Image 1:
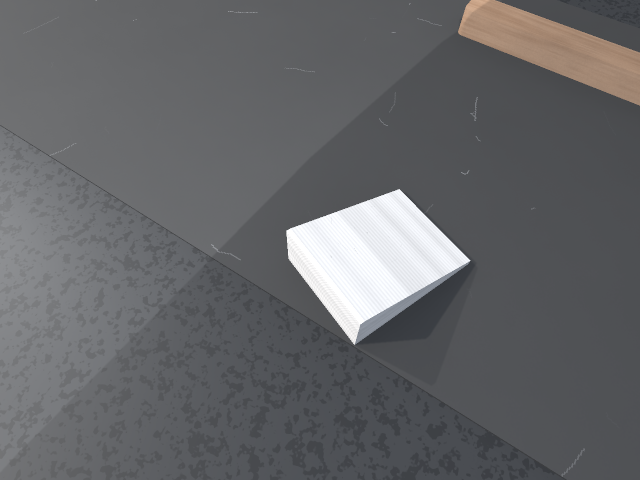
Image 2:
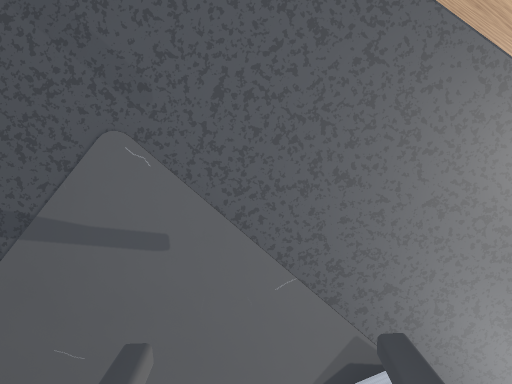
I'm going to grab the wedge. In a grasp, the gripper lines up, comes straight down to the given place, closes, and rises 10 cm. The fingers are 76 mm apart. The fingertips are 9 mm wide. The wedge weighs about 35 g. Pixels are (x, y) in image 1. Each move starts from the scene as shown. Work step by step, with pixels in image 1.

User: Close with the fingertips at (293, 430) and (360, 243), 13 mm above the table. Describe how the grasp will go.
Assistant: Way in: a finger hits the wedge at (353, 237).
Answer: A finger hits the wedge on the way in.

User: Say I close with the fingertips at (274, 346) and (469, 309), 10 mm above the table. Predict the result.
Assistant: Way in: clear.
The fingers overlap it by 13 mm from their tips.
They meet a corner or a slope.
That's too steep for friction to hold.
Answer: It slips out as the fingers close.
